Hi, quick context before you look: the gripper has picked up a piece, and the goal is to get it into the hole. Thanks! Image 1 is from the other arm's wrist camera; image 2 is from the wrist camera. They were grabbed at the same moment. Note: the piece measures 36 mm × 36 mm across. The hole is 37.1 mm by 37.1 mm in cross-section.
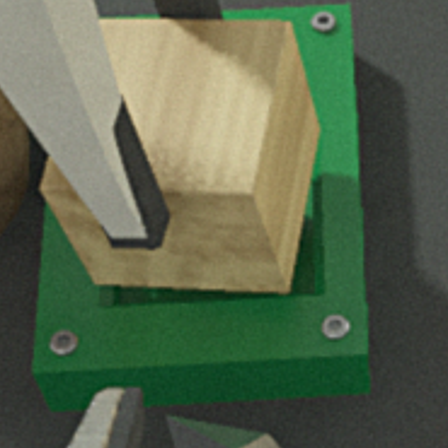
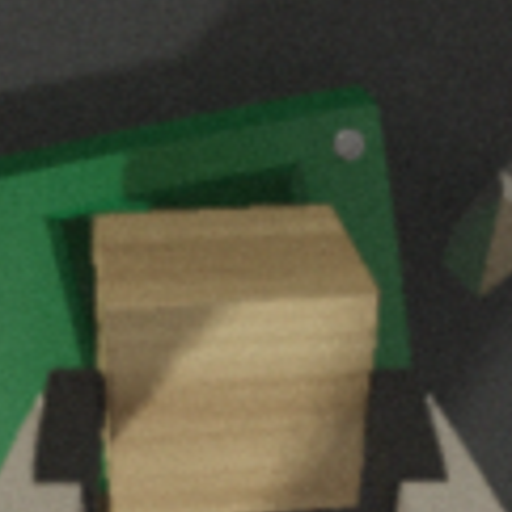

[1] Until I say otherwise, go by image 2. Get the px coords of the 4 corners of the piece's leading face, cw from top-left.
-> (94, 214), (329, 204), (315, 400), (101, 413)
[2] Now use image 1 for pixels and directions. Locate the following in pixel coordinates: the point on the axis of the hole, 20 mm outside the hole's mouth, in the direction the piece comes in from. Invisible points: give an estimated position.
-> (197, 140)
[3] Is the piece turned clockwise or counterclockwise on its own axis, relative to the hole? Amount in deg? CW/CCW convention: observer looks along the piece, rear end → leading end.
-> clockwise, 11°
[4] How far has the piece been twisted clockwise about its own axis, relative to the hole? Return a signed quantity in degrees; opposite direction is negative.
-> 11
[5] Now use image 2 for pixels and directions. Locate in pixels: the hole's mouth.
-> (197, 304)
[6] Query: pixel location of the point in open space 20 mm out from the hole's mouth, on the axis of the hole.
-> (206, 358)
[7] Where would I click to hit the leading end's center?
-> (211, 312)
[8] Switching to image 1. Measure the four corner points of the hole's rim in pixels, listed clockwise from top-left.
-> (117, 140), (309, 129), (314, 286), (109, 298)
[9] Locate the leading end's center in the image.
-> (209, 206)
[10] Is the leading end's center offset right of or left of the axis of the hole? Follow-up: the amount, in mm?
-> left, 0.4 mm
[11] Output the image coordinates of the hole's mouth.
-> (212, 211)
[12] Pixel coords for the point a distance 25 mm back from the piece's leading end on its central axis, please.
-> (174, 119)
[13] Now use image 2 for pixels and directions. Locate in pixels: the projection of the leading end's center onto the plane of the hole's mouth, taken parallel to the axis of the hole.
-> (209, 302)
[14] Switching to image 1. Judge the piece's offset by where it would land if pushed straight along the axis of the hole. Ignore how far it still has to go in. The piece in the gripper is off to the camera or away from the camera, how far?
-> To the camera, 2.0 mm.
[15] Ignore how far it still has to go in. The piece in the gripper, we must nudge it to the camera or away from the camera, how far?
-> Away from the camera, 2.0 mm.
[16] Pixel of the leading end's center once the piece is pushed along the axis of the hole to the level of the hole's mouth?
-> (212, 220)
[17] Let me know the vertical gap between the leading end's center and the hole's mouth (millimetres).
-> 4.2 mm
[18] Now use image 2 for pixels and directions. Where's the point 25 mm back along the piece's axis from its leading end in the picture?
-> (236, 397)
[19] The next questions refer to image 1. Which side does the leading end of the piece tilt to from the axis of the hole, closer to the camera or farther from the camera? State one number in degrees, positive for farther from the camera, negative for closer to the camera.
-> 1
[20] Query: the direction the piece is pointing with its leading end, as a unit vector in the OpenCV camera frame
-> [0.13, 0.43, 0.90]
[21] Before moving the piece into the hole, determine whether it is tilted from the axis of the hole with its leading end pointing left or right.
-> right
